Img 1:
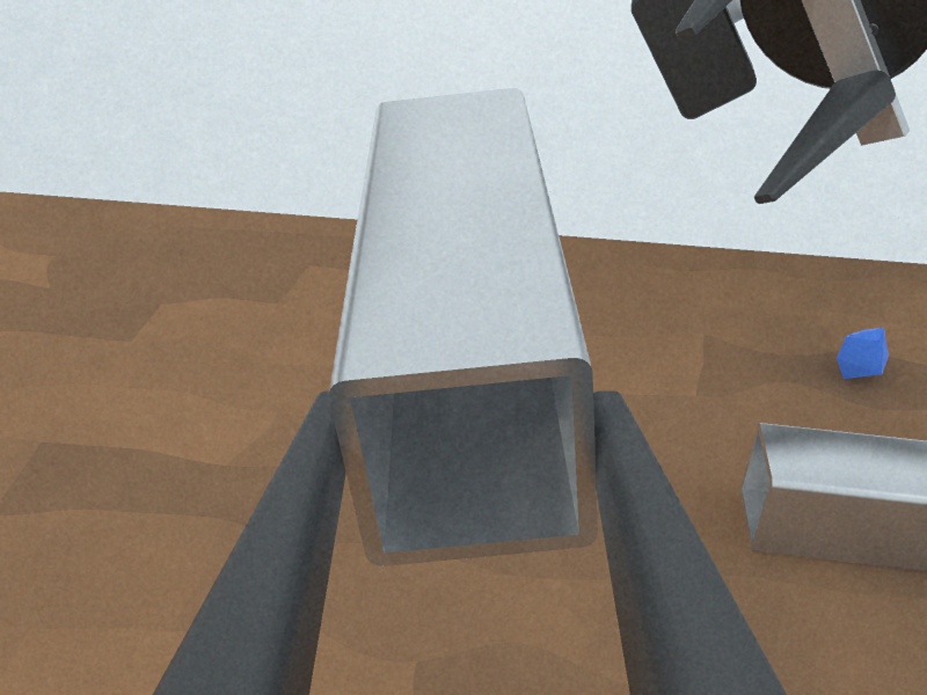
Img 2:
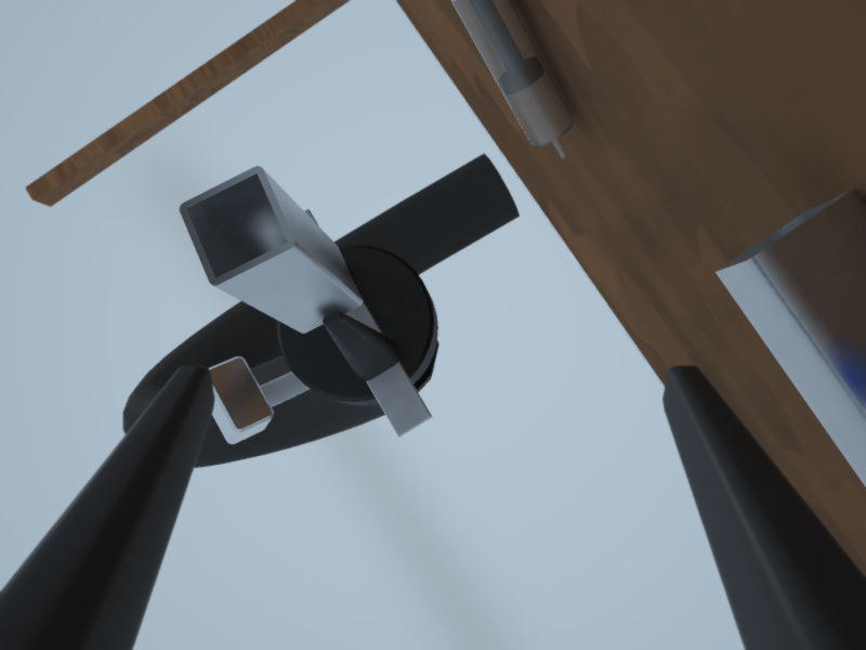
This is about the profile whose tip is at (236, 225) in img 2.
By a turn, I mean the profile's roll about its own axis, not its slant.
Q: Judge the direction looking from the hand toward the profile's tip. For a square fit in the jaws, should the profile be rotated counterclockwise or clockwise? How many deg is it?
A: Clockwise, 5.8 degrees
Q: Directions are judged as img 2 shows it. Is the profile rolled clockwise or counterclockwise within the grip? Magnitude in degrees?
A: Clockwise, 5.8 degrees
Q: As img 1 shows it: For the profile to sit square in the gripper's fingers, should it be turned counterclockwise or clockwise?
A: Clockwise
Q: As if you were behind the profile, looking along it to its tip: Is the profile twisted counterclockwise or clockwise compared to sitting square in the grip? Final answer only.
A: Counterclockwise
